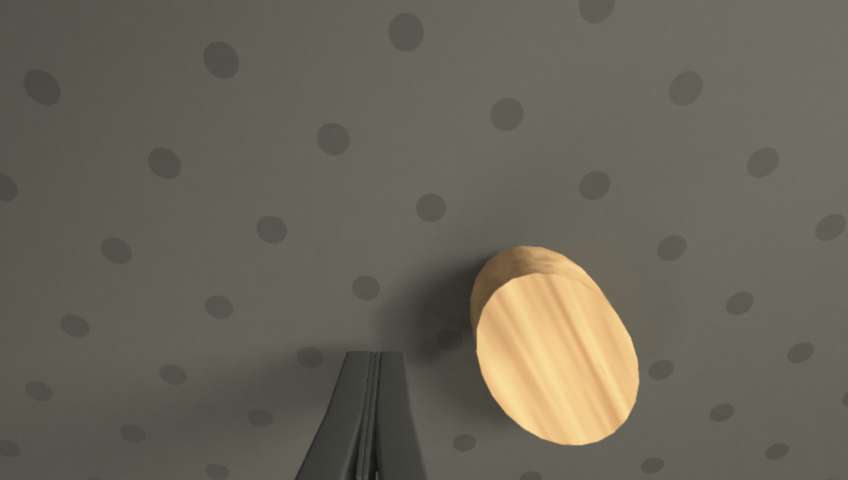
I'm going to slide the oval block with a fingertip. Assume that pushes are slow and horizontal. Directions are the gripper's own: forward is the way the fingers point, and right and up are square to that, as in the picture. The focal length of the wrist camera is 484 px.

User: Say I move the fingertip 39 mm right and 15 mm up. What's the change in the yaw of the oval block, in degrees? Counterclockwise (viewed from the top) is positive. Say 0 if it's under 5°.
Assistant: -27

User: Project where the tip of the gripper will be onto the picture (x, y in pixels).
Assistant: (523, 332)

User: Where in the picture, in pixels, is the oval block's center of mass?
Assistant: (552, 349)

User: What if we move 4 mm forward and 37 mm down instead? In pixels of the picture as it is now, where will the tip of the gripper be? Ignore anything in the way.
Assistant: (381, 463)

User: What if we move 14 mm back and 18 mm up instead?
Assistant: (372, 358)

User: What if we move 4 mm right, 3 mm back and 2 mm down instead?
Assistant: (391, 392)
